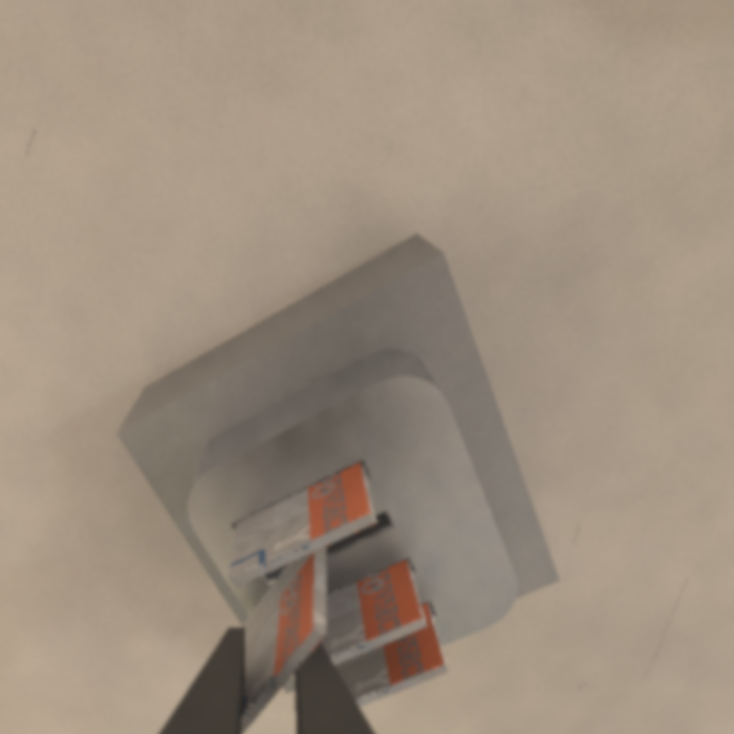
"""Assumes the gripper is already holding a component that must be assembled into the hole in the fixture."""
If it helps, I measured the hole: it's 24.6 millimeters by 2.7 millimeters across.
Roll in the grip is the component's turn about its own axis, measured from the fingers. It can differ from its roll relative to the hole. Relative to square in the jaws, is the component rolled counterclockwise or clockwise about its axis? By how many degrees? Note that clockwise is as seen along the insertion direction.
Clockwise, 31°
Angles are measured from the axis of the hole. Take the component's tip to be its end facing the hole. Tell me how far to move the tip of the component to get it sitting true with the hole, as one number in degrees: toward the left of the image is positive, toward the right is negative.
2°
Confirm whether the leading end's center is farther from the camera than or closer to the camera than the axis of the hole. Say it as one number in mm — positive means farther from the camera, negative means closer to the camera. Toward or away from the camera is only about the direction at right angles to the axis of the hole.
4
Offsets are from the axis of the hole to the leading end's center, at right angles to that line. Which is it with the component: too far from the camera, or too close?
Too far from the camera, 4 mm.
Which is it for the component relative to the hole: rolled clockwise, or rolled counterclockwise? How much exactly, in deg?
Counterclockwise, 29°
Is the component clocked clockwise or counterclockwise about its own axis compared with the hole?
Counterclockwise
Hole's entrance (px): (325, 548)
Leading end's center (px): (282, 580)
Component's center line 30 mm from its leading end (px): (272, 681)
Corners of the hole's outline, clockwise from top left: (261, 571), (385, 513), (392, 525), (268, 582)
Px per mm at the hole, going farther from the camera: 5.1
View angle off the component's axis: 29°
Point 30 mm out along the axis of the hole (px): (332, 640)
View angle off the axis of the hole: 26°
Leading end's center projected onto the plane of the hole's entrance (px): (282, 569)
